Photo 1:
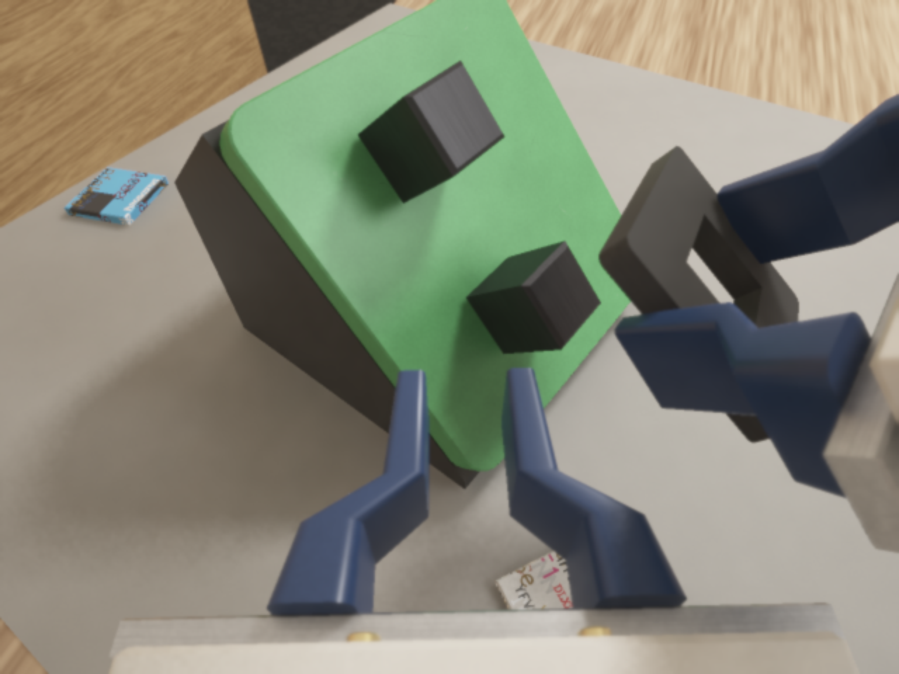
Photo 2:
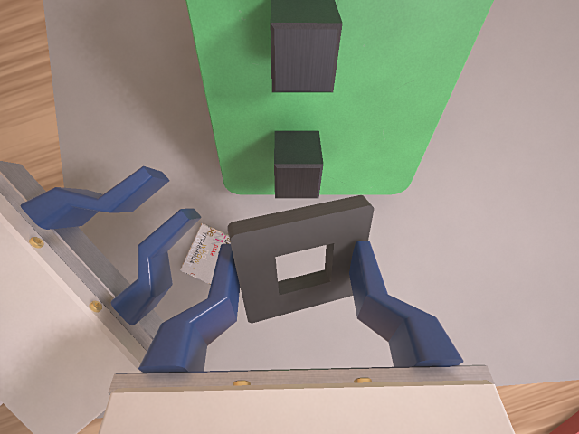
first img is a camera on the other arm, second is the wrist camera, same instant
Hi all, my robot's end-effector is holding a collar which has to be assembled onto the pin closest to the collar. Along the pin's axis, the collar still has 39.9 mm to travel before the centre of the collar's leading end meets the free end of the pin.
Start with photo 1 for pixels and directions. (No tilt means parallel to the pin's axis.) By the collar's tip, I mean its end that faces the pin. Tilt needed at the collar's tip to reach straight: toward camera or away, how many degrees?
Away, 8°
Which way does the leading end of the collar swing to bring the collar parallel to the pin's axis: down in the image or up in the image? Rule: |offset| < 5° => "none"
up
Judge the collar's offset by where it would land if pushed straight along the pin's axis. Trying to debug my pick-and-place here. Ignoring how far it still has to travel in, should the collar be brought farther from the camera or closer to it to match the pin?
Closer
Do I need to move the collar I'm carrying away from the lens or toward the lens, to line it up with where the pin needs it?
I need to move it toward the lens.
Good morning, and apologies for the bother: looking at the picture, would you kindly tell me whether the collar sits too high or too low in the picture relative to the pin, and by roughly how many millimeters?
Too low, by 4.5 mm
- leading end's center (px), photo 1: [698, 289]
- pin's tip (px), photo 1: [566, 294]
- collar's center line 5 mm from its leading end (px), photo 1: [717, 280]
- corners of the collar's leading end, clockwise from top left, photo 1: [652, 160], [772, 311], [753, 448], [594, 259]
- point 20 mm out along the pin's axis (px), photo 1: [622, 284]
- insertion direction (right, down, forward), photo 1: [-0.56, 0.07, 0.83]
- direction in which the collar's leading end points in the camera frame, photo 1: [-0.59, 0.38, 0.71]
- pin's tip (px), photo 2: [297, 184]
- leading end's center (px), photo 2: [299, 257]
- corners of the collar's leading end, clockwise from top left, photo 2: [225, 222], [365, 193], [351, 282], [245, 310]
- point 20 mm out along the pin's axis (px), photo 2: [299, 214]
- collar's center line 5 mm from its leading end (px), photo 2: [303, 266]
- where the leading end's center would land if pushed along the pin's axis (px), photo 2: [296, 191]
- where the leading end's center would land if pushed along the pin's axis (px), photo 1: [574, 308]
